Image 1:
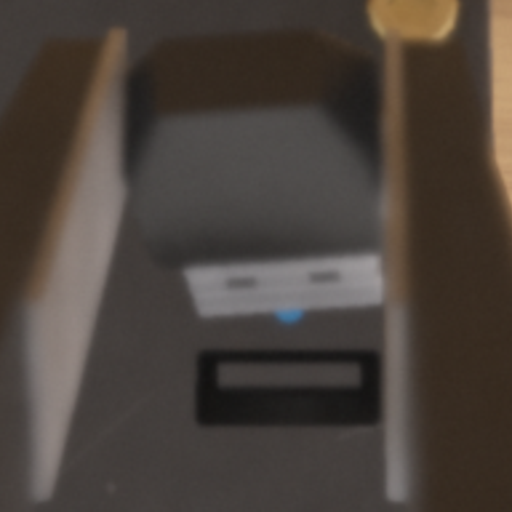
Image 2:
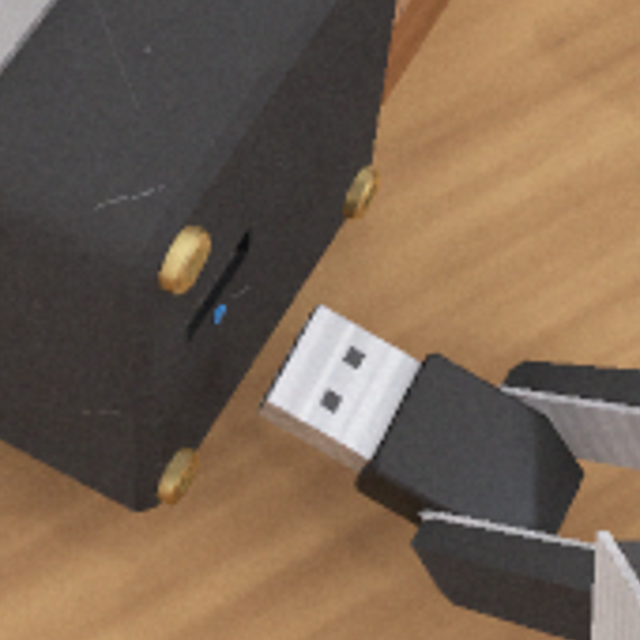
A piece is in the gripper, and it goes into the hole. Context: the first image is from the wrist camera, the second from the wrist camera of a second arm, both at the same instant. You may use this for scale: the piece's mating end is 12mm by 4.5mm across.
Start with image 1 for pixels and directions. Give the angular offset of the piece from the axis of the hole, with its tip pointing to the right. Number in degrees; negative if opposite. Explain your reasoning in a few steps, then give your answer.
Tip at (290, 278)
30 mm back along its center line: (240, 81)
If it were straight, that would be at (272, 215)
The difference has a component of 34.8 px to the left
At about 18.36 px/mm, that's 34.8 / 18.36 = 1.9 mm
Its rear end leans asin(1.9 / 30) = 4° that way, so its tip points to the right
So: 4

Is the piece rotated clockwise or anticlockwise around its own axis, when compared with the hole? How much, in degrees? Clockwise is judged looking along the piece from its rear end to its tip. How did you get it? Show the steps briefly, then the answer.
Across its tip, its midline runs from (199, 284) to (381, 271)
Matched to the hole, that would run from (199, 279) to (381, 276)
So it's rolled about 3° anticlockwise
So: anticlockwise, 3°

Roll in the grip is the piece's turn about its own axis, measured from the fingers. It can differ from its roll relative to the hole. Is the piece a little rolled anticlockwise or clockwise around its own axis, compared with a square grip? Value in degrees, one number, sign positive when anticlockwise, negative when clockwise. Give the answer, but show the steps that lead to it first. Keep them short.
Across its tip, its midline runs from (199, 284) to (381, 271)
Square in the fingers, that would run from (199, 280) to (381, 276)
So it's rolled about 3° anticlockwise
So: 3

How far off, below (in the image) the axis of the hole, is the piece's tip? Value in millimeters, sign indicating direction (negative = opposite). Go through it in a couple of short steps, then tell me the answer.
Tip at (290, 278), hole at (288, 387)
Gap along the axis ≈ 8.2 mm
Pushed straight in, it lands at (294, 291)
Its miss has a component of 96.0 px toward the top of the picture
Scale that way ≈ 15.06 px/mm
Offset = 96.0 / 15.06 = 6.4 mm
So: -6.4

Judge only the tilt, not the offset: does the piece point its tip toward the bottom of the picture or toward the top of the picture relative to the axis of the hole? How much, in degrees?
down, 14°

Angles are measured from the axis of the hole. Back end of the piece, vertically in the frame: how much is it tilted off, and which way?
14°, up

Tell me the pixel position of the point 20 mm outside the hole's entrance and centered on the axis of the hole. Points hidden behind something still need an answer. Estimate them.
(277, 364)

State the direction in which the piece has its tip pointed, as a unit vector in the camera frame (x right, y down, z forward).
[0.06, 0.55, 0.83]

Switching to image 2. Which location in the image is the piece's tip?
(286, 357)

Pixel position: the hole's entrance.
(218, 285)

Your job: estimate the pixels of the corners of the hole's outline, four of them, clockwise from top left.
(251, 224), (248, 252), (185, 347), (186, 320)

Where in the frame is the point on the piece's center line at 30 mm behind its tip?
(549, 510)

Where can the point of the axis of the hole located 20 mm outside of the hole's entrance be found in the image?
(401, 377)

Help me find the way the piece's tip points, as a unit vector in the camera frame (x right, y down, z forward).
[-0.86, -0.50, 0.02]

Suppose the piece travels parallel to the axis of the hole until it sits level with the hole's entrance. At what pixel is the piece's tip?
(215, 321)
